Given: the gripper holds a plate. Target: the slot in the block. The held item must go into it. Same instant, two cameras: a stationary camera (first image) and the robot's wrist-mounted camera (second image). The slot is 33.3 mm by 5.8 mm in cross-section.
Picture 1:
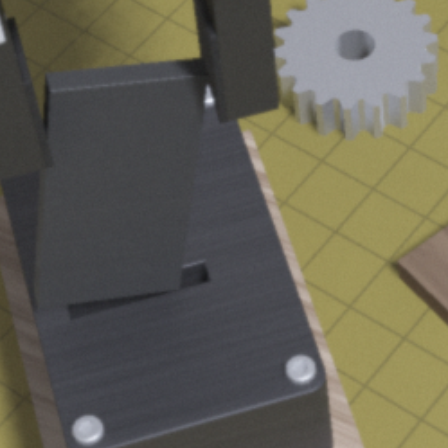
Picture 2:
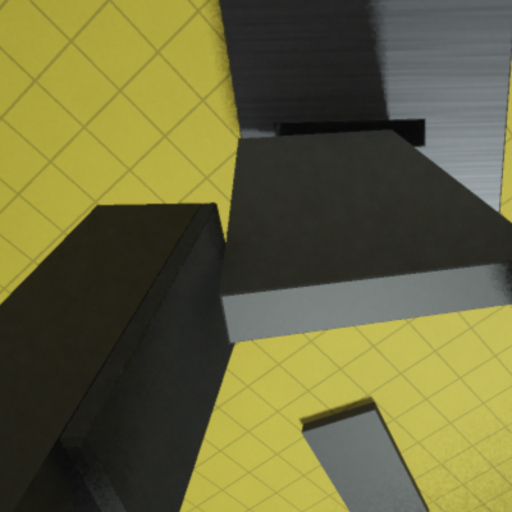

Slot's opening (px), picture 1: [137, 289]
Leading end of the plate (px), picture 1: [107, 290]
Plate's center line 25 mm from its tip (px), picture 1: [113, 220]
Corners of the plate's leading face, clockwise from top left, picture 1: [33, 291], [174, 272], [179, 289], [38, 309]
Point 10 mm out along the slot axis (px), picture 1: [131, 265]
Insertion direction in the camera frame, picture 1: [0.06, 0.61, 0.79]
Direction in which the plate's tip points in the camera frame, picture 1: [-0.14, 0.66, 0.74]
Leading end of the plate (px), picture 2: [318, 146]
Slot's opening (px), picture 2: [350, 134]
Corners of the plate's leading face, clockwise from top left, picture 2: [238, 138], [391, 129], [391, 153], [241, 163]
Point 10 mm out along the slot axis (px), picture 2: [348, 145]
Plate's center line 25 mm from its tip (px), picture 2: [333, 175]
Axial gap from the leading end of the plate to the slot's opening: 4.8 mm
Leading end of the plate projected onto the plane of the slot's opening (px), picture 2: [320, 141]
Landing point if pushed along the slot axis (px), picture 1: [110, 302]
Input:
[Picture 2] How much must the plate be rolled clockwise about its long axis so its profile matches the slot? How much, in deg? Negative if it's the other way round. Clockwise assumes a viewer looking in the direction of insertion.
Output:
-0.7
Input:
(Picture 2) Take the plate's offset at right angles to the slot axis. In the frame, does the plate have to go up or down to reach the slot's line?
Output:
It has to go up in the frame.
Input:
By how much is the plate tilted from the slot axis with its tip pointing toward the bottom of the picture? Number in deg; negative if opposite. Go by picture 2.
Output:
0.9
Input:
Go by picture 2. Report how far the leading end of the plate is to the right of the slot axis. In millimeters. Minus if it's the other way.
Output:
-6.8
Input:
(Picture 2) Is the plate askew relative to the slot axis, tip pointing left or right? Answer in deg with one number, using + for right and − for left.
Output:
-12.0
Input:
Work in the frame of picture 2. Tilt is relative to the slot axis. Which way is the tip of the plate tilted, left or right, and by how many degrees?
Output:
Left, 12.0 degrees
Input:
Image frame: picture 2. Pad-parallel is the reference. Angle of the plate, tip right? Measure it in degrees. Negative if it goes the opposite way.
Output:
-12.0
